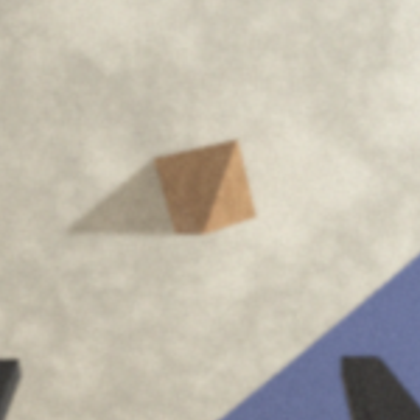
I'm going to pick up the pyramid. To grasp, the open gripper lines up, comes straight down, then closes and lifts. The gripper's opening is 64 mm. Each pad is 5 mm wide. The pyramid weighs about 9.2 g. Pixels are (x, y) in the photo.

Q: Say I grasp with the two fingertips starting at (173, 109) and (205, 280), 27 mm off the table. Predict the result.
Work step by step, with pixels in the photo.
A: Way in: clear.
The fingers overlap it by 13 mm from their tips.
Width at the pads: 11 mm
Once gripped, the pads press on it about 20° from head-on.
Weight: about 9.2 g
Center of mass: (205, 198), 4 mm horizontally from the middle of where it's gripped
The pads can hold that.
Answer: It's held firmly, and lifts cleanly.
